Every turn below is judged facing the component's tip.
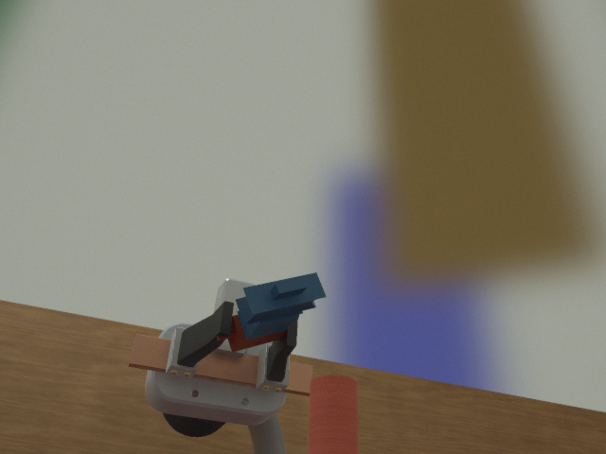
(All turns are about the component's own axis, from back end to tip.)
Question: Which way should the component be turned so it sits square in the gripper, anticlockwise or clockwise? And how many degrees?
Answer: clockwise, 25 degrees
